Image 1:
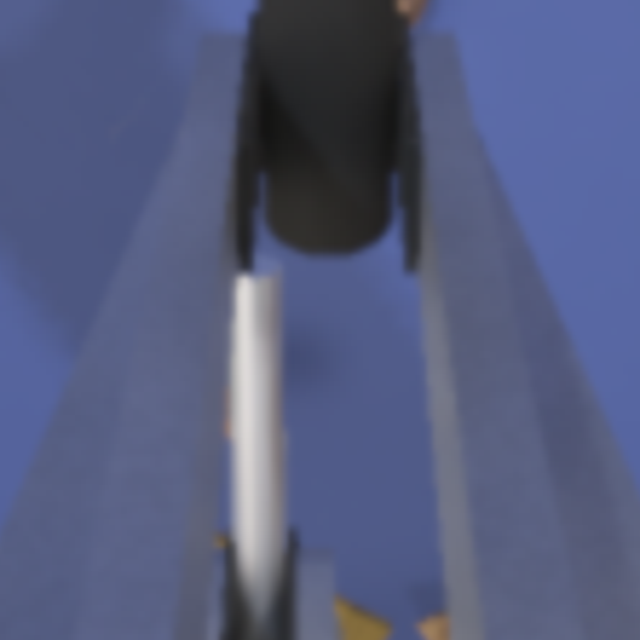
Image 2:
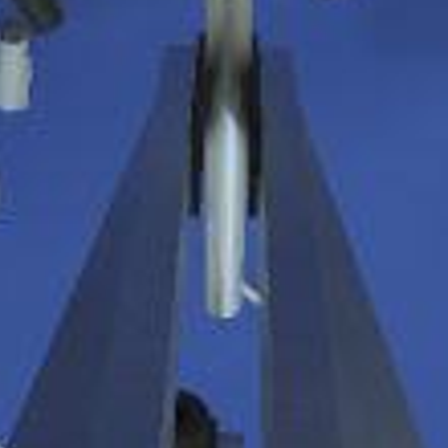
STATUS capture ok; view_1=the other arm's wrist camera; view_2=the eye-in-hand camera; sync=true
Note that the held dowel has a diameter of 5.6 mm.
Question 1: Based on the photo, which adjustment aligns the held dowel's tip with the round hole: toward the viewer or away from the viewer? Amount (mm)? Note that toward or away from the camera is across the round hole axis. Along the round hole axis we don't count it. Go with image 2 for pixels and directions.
8.4 mm toward
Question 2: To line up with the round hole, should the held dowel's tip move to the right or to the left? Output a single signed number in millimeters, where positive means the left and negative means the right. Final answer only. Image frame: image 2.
8.0
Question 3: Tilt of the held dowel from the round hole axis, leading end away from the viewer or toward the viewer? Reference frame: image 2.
away
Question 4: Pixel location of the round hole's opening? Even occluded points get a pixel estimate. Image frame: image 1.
[328, 216]
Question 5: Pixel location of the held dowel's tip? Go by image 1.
[254, 266]
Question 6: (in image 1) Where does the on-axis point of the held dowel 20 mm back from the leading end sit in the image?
[258, 435]
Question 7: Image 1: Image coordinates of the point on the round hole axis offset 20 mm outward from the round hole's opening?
[328, 366]
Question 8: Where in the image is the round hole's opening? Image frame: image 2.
[168, 414]
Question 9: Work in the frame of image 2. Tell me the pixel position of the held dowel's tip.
[223, 302]
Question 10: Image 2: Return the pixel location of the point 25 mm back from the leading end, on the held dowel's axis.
[225, 187]
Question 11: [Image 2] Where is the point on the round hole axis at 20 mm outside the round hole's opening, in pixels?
[169, 302]
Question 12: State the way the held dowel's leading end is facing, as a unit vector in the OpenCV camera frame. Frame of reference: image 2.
[-0.02, 0.77, 0.63]
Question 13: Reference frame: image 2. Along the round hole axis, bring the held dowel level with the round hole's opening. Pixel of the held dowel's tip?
[221, 378]
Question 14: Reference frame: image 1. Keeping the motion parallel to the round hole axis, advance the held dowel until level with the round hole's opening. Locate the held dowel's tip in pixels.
[250, 159]
